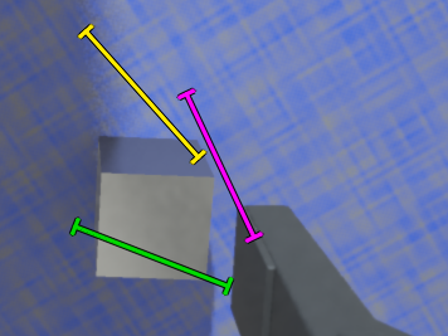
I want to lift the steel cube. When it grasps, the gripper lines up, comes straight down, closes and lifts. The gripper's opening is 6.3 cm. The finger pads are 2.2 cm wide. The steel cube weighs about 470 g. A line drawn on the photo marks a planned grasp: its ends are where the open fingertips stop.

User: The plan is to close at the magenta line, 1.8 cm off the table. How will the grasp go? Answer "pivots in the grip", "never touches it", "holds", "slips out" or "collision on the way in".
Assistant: slips out
